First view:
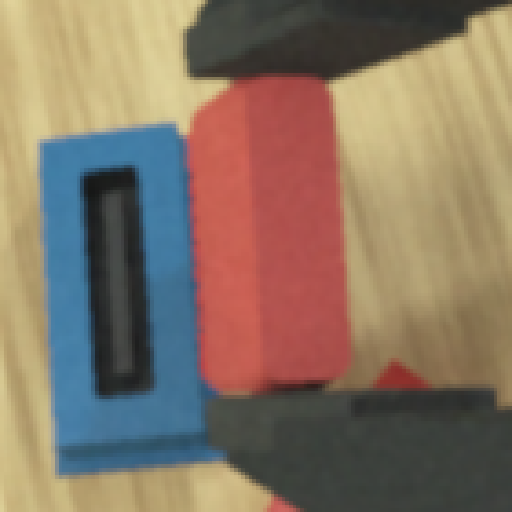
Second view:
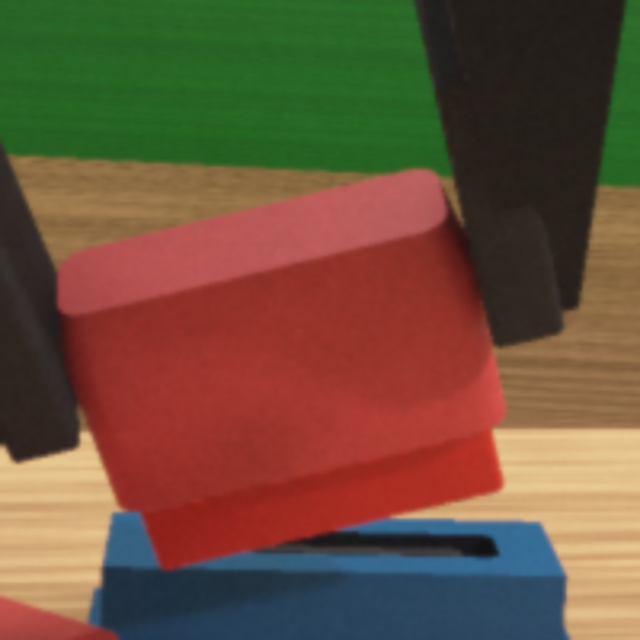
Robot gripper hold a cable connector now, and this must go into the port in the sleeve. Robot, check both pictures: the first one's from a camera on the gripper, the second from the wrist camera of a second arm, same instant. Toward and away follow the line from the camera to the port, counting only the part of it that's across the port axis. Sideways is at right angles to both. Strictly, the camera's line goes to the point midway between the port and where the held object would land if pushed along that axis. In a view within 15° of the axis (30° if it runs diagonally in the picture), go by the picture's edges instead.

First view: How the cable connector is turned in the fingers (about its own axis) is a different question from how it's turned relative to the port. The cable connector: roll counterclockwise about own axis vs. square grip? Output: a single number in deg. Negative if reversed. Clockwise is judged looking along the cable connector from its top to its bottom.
0
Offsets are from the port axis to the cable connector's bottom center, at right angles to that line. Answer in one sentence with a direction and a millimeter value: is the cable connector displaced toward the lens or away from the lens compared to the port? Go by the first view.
It is displaced 6 mm toward the lens.
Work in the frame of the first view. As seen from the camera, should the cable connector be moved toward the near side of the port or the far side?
far
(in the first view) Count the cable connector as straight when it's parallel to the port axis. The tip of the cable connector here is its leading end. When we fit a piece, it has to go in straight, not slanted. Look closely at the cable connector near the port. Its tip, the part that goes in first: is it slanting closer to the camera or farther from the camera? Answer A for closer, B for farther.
B
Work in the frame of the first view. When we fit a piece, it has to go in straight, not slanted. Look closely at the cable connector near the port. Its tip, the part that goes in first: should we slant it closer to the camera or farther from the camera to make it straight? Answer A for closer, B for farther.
A
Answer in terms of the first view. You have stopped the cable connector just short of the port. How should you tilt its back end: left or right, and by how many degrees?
Left, 15°
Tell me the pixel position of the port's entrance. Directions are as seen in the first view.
(116, 278)
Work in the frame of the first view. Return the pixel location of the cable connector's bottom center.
(223, 253)
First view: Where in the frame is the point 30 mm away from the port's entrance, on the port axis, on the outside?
(70, 196)
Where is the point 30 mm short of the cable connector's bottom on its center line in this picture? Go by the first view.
(298, 227)
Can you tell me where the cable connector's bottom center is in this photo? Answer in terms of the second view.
(329, 507)
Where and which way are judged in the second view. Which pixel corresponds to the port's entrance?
(332, 542)
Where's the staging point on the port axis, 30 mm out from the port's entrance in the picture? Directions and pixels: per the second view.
(342, 253)
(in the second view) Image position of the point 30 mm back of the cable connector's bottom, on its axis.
(250, 242)
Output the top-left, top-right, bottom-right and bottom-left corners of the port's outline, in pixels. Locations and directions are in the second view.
(166, 527), (492, 535), (501, 558), (164, 550)
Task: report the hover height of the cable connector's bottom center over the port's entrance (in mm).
8 mm
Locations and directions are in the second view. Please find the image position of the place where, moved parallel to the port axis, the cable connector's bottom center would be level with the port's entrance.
(326, 587)
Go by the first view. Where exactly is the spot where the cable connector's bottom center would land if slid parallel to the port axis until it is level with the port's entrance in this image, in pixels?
(230, 273)
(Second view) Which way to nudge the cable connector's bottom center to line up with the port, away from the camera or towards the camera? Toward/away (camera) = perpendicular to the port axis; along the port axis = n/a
away
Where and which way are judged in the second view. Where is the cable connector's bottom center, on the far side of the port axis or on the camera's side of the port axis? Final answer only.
camera's side
